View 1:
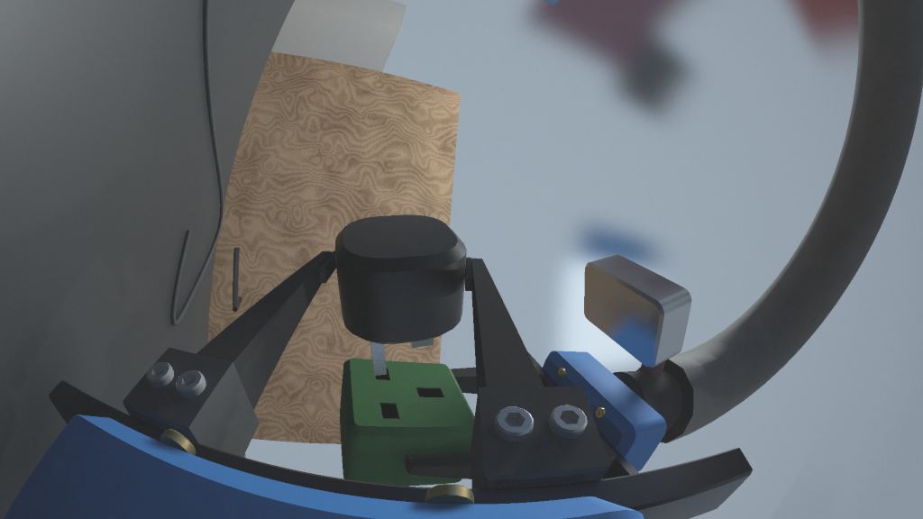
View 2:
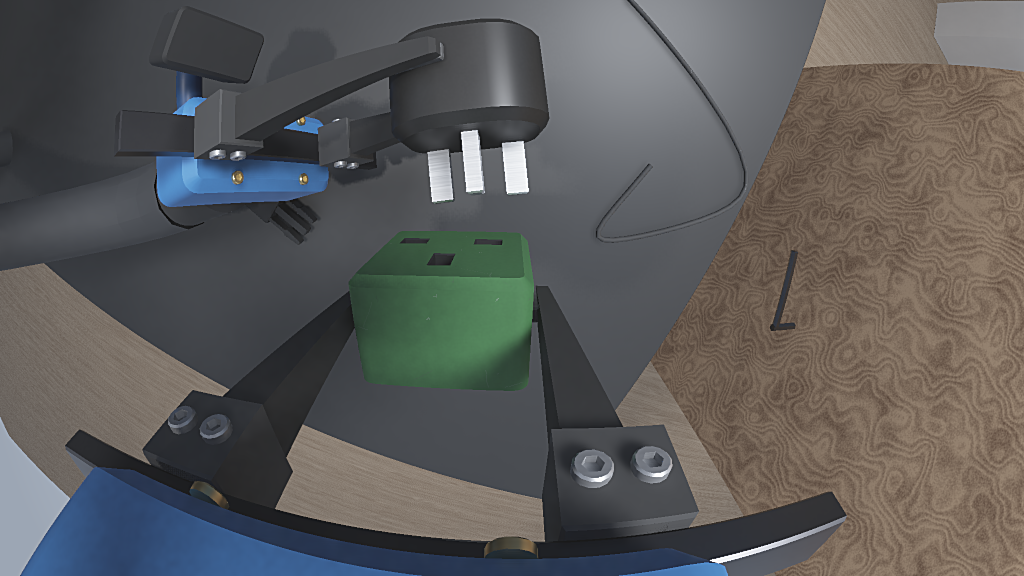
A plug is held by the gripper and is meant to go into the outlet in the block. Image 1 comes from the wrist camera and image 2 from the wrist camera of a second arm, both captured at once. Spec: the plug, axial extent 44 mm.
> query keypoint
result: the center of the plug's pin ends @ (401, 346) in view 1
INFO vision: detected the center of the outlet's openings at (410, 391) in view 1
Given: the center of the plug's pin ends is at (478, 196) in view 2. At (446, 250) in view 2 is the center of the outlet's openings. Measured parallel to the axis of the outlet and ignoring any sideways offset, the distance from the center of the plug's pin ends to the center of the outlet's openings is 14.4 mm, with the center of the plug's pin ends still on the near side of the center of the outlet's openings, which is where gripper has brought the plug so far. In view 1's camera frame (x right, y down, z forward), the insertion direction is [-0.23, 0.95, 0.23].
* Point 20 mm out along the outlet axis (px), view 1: (420, 346)
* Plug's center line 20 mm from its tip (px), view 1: (399, 300)
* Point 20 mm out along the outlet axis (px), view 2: (445, 177)
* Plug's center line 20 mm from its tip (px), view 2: (471, 125)
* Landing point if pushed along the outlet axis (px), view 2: (478, 246)
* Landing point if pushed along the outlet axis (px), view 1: (395, 378)
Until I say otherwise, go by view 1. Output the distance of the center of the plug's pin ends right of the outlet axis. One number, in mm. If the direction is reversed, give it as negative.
-6.4
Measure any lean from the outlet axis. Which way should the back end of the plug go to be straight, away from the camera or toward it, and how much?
Away from the camera, 11 degrees.
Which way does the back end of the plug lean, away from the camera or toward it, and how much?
Toward the camera, 11 degrees.
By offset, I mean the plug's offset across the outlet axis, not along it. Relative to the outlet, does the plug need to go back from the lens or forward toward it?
Forward toward the lens, 6.9 mm.
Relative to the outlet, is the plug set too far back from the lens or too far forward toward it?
Too far back from the lens, 6.9 mm.
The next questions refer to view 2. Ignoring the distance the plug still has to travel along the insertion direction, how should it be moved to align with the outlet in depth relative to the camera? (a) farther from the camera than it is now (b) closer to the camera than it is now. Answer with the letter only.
b
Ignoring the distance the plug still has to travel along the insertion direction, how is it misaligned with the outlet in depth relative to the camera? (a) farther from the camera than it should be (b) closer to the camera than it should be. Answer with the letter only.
a
